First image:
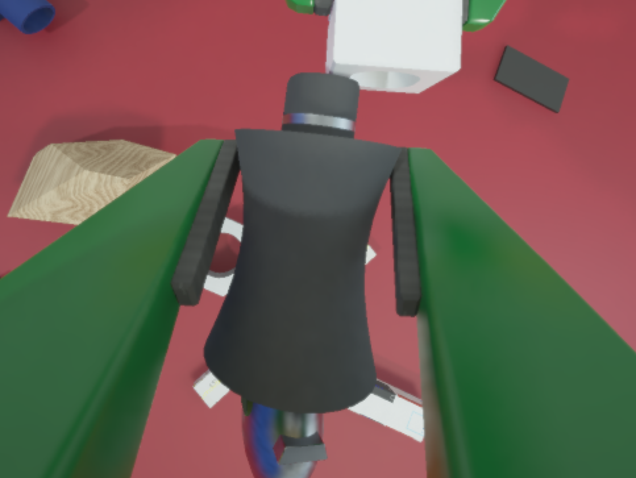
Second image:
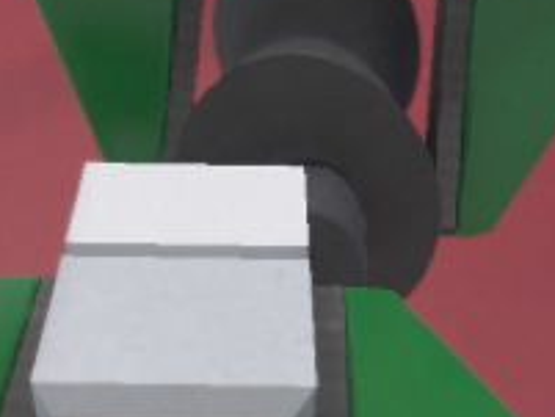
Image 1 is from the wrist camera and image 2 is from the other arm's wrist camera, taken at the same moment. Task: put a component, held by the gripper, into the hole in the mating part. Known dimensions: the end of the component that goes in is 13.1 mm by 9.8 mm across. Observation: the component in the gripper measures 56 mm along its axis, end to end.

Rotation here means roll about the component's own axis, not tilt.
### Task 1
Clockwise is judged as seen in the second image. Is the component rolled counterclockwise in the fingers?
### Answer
Yes
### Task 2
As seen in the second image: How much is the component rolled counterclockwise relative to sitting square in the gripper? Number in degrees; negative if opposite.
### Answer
22
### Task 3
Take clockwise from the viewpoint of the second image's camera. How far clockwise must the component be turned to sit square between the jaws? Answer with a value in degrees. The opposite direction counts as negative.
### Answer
22
